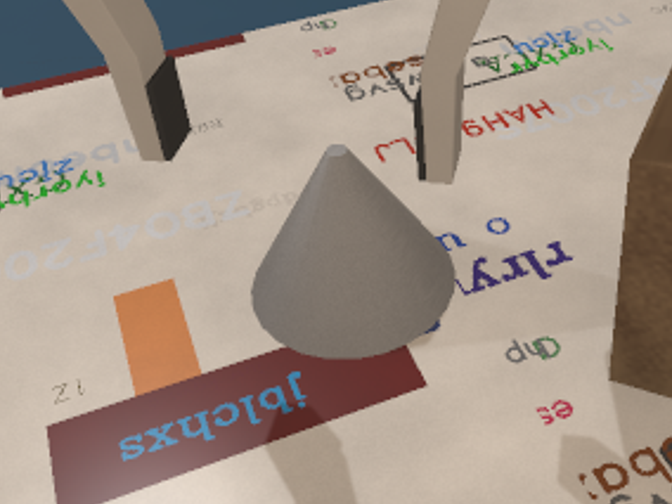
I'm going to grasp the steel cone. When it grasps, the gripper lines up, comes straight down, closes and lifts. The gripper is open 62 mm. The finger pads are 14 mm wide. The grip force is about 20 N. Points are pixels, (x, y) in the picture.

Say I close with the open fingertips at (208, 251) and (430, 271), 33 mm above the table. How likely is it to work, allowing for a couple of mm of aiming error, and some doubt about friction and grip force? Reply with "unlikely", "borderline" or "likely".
unlikely
